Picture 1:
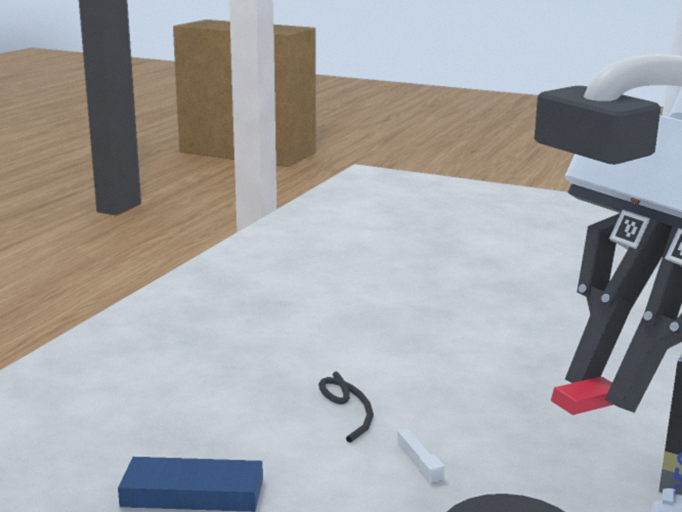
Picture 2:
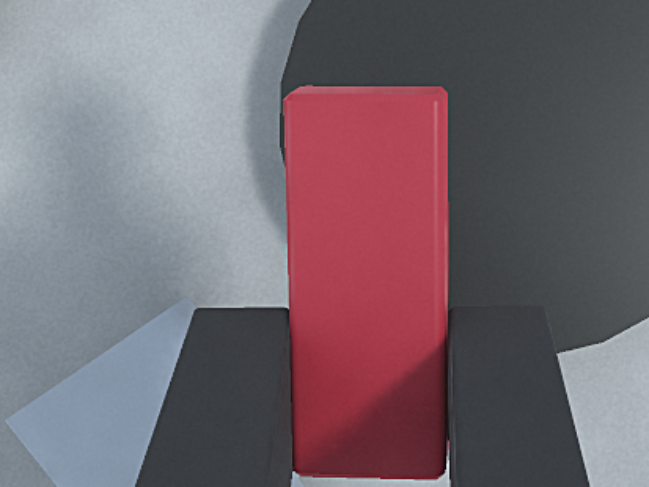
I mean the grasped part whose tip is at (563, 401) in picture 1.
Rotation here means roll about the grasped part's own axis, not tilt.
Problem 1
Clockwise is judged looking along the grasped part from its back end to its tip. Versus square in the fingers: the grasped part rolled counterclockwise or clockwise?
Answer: Counterclockwise
